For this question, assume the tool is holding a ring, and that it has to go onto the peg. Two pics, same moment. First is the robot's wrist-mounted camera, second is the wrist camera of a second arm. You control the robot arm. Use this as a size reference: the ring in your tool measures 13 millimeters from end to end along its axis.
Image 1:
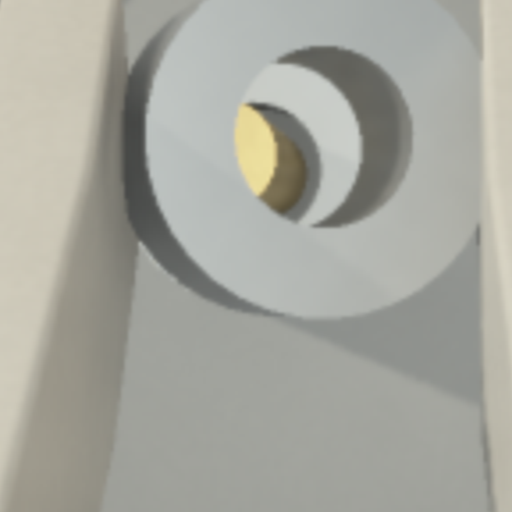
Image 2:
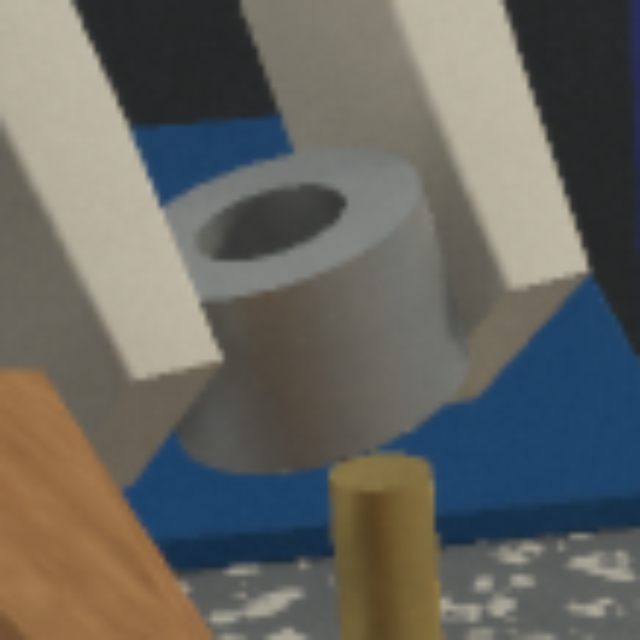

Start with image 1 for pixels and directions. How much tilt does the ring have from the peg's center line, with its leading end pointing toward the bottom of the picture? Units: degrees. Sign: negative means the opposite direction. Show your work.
Leading end at (278, 147)
10 mm back along its center line: (312, 139)
If it were straight, that would be at (270, 141)
The difference has a component of 2.3 px toward the top of the picture
At about 16.88 px/mm, that's 2.3 / 16.88 = 0.1 mm
Its rear end leans asin(0.1 / 10) = 1° that way, so its leading end points toward the bottom of the picture
So: +1
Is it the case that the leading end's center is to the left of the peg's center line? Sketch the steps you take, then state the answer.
Leading end at (278, 147), peg at (219, 155)
Gap along the axis ≈ 6.7 mm
Pushed straight on, it lands at (283, 151)
Its miss has a component of 64.2 px to the right
Scale that way ≈ 15.42 px/mm
Offset = 64.2 / 15.42 = 4.2 mm
So: no
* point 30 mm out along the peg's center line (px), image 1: (181, 138)
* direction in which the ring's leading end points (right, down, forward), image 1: [-0.25, 0.08, 0.97]
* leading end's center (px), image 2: (324, 395)
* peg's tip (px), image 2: (380, 472)
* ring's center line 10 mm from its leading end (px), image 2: (284, 268)
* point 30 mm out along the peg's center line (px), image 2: (352, 51)
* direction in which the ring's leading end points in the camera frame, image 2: [0.25, 0.83, 0.51]
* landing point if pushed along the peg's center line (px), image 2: (330, 486)
